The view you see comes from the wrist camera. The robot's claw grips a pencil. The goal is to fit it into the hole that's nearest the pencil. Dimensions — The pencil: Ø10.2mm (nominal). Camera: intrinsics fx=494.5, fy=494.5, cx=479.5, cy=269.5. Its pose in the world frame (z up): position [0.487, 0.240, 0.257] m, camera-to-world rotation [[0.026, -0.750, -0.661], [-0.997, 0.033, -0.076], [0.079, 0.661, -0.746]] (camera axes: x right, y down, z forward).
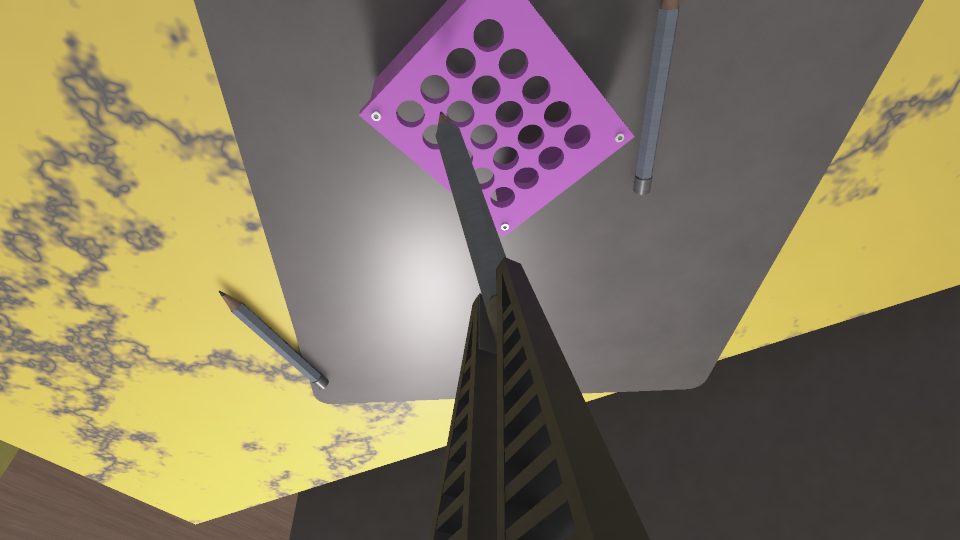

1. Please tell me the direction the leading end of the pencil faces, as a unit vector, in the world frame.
[0.07, 0.14, -0.99]

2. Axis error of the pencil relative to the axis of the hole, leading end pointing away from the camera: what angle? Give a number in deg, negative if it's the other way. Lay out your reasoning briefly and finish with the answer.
Leading end at (441, 112)
50 mm back along its center line: (463, 180)
If it were straight, that would be at (444, 173)
The difference has a component of 8.6 px further from the camera
At about 2.48 px/mm, that's 8.6 / 2.48 = 3.5 mm
Its rear end leans asin(3.5 / 50) = 4° that way, so its leading end points nearer to the camera
So: -4

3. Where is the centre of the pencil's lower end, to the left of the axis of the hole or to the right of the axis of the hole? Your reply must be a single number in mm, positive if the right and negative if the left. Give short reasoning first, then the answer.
Leading end at (441, 112), hole at (435, 89)
Gap along the axis ≈ 15.1 mm
Pushed straight in, it lands at (440, 98)
Its miss has a component of 5.0 px to the right
Scale that way ≈ 2.25 px/mm
Offset = 5.0 / 2.25 = 2.2 mm
So: 2.2

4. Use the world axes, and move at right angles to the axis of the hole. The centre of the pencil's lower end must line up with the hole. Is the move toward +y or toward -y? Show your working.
Move to the right ≈ -2.2 mm, along [0.01, -1.00, 0.00]
Move further from the camera ≈ -4.0 mm, along [-1.00, -0.01, 0.00]
y: -2.2 × -1.0 + -4.0 × -0.01 = 2.2 mm
So: +y

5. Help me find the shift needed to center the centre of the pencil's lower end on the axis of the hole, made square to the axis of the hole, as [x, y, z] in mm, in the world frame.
[4.0, 2.3, 0.0]

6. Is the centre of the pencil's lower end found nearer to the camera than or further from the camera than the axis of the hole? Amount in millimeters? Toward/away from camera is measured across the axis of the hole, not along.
4.0 mm further

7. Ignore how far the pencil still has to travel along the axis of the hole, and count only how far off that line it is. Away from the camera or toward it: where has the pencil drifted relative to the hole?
Away from it

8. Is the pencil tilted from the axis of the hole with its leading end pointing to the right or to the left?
Left

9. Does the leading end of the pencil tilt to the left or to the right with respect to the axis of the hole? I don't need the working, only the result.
Left

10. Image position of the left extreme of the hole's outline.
(420, 89)

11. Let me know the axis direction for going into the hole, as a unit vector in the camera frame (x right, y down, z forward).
[-0.08, -0.66, 0.75]

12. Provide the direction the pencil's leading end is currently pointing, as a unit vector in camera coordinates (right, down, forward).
[-0.21, -0.70, 0.68]

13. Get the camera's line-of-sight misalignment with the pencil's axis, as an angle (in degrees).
29

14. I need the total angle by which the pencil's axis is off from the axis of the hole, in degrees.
9
